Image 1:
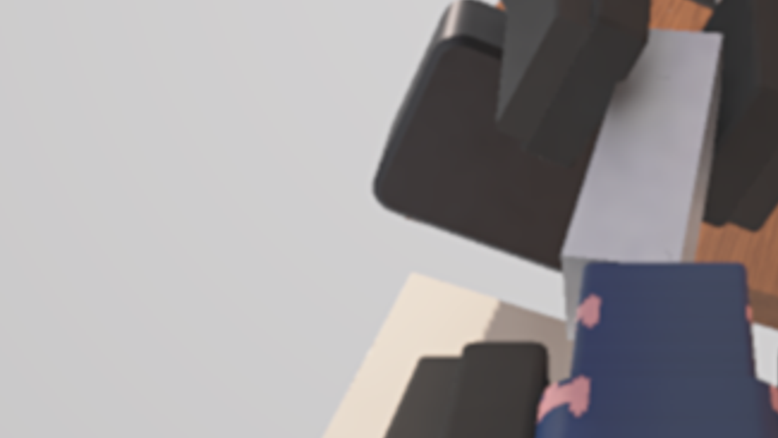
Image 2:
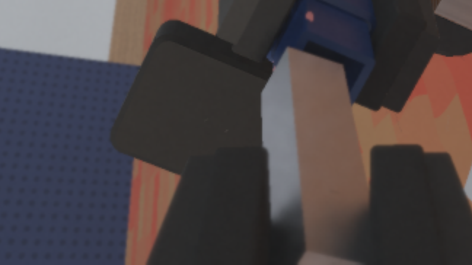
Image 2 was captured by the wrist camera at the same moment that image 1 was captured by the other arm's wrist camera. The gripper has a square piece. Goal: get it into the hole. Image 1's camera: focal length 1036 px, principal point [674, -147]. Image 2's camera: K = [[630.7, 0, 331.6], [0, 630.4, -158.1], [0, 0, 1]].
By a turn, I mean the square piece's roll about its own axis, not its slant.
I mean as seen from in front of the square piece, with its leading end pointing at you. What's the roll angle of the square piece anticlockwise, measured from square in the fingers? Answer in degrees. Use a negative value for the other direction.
+27
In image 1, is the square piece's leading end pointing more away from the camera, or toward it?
Toward
